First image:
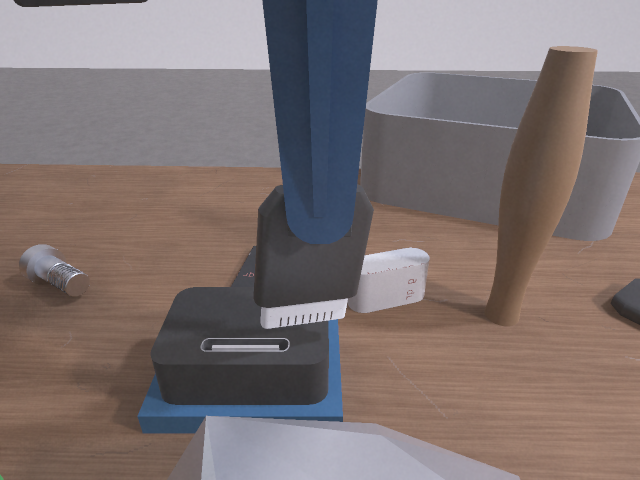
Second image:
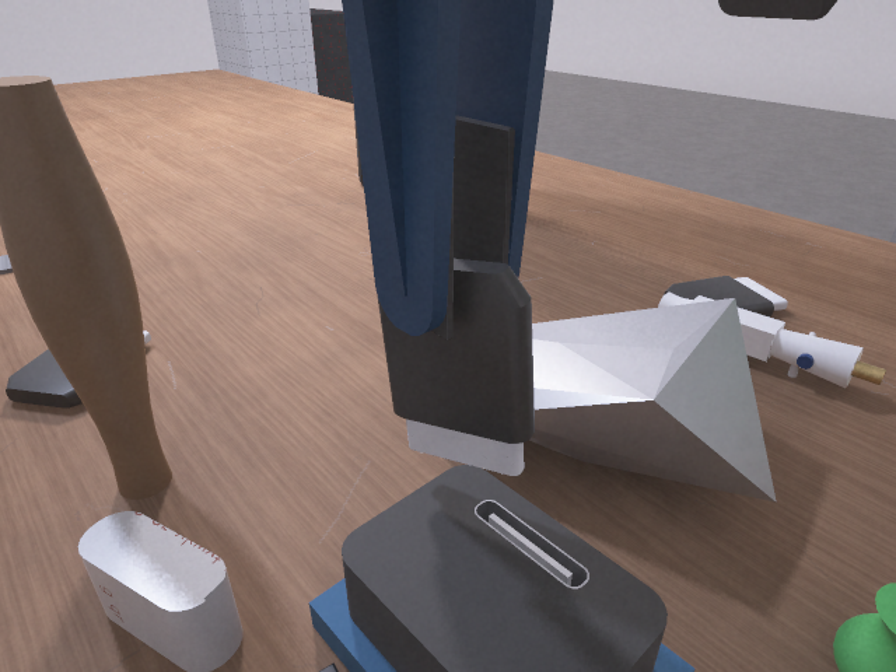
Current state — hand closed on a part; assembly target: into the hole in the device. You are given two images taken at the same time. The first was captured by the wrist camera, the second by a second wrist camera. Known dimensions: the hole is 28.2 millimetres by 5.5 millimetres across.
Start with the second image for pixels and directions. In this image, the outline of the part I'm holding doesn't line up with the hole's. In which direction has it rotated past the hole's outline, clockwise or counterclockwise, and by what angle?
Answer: Counterclockwise, 19°.
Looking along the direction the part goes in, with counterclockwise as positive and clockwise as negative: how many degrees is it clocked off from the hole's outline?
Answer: 19°
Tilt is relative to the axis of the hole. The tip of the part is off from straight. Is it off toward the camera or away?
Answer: toward
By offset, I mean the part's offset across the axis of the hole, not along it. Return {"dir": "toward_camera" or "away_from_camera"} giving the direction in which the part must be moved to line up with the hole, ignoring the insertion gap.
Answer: {"dir": "toward_camera"}
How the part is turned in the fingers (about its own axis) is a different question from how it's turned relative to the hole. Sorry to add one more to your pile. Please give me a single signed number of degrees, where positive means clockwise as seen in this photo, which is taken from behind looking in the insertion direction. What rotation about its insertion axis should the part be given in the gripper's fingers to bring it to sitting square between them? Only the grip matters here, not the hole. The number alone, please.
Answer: 19
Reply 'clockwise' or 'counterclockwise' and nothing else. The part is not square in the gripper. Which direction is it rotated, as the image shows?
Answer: counterclockwise
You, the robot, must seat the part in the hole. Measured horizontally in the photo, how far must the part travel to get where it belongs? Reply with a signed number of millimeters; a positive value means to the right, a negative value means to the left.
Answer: +14.7 mm
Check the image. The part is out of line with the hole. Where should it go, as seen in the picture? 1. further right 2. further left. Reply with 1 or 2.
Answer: 1
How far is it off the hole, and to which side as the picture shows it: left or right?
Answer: 14.7 mm to the left
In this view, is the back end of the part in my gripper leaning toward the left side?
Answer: Yes
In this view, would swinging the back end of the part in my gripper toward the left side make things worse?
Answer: Yes
